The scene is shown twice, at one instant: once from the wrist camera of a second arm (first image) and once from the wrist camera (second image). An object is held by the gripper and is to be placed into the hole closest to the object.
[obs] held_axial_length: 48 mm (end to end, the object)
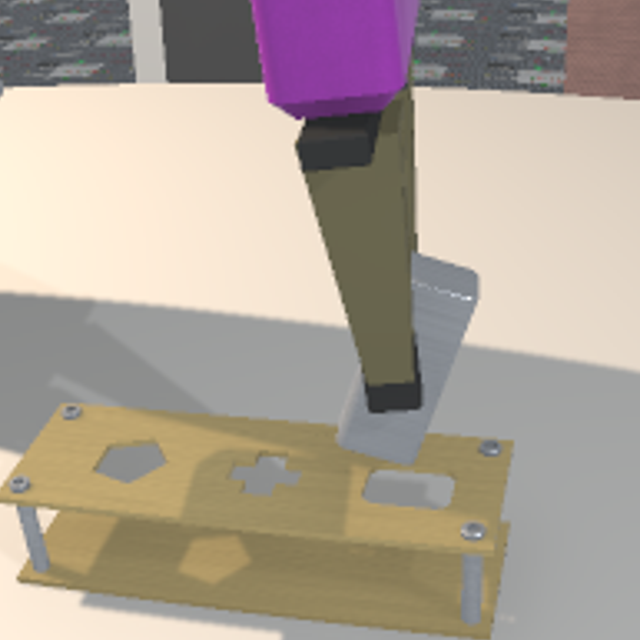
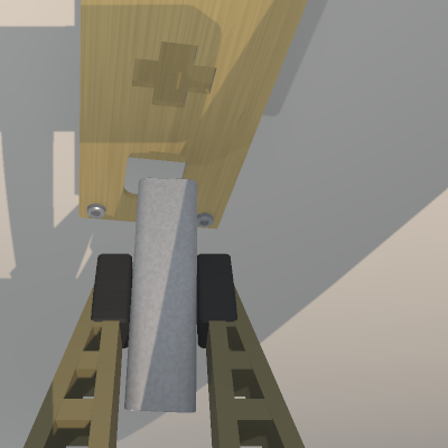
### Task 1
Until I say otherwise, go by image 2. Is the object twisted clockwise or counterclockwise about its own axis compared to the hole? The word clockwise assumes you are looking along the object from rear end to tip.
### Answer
Counterclockwise
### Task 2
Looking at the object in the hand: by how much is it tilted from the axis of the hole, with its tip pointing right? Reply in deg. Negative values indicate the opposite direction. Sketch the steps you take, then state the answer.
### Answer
Tip at [167, 191]
30 mm back along its center line: [163, 315]
If it were straight, that would be at [167, 304]
The difference has a component of 3.0 px left
At about 4.49 px/mm, that's 3.0 / 4.49 = 0.7 mm
Its rear end leans asin(0.7 / 30) = 1° that way, so its tip points right
So: +1
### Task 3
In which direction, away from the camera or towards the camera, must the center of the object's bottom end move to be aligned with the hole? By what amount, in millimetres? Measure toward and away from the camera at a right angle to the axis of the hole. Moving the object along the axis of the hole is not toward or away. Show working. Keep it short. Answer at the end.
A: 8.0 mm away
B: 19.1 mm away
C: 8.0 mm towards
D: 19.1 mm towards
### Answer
Image 2: tip at [167, 191], hole at [154, 177]
Image 1: tip at [376, 439], hole at [409, 486]
Let g be the gap along the axis, d the offset away from image 2's camera, and s the offset to the right in image 2
s ≈ 3.8 mm
In image 2 it looks 3.6 mm out along the axis: 0.78 g + 0.63 d - 0.01 s = 3.6
In image 1 it looks -7.7 mm across the axis (right is positive): 1.0 d + 0.07 s = -7.7
Solving: g = 11.1 mm, d = -8.0 mm
So: A
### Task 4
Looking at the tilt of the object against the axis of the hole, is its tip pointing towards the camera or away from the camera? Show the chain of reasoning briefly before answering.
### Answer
If it were straight, the object would be seen about 53° from end-on
It's seen about 71° from end-on
Its rear end leans 71 - 53 = 18° away from the camera, so its tip points towards the camera
So: Towards
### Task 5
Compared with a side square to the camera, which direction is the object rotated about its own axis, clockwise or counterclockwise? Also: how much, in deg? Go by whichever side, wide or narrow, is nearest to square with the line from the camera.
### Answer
Counterclockwise, 1 deg
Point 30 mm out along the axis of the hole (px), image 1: [407, 382]
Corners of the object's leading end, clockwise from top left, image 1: [340, 412], [416, 433], [414, 468], [335, 446]
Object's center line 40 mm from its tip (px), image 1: [426, 304]
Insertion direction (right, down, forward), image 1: [0.00, 0.80, 0.60]
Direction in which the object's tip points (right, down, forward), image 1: [-0.31, 0.74, 0.60]
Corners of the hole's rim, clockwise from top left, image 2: [128, 148], [189, 154], [176, 202], [122, 197]
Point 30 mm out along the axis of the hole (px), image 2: [151, 274]
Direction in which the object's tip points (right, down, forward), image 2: [0.04, -0.90, 0.44]
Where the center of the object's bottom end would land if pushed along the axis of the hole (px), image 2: [168, 159]
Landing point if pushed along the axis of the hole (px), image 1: [378, 476]
